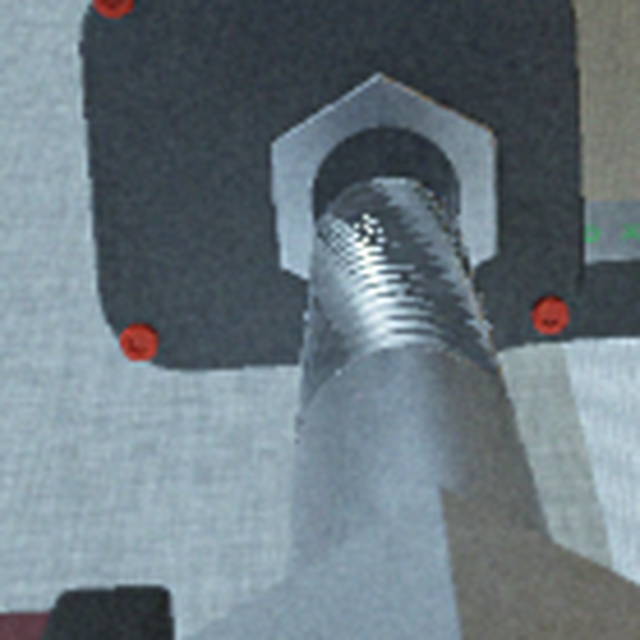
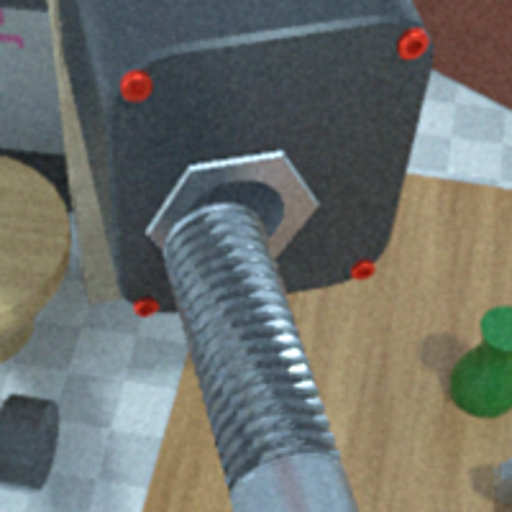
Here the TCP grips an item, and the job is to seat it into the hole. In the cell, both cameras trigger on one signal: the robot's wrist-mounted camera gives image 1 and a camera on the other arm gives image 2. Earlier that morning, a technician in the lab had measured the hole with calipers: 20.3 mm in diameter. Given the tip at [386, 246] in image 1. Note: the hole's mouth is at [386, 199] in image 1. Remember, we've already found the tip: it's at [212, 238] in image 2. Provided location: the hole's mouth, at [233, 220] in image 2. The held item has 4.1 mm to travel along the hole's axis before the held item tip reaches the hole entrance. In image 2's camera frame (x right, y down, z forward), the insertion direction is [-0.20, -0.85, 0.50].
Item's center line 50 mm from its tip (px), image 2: [279, 457]
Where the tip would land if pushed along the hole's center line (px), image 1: [385, 236]
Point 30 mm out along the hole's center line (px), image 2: [272, 341]
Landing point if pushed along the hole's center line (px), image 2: [207, 223]
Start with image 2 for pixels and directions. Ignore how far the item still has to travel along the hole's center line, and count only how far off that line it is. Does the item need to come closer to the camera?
No.
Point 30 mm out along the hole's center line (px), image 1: [395, 275]
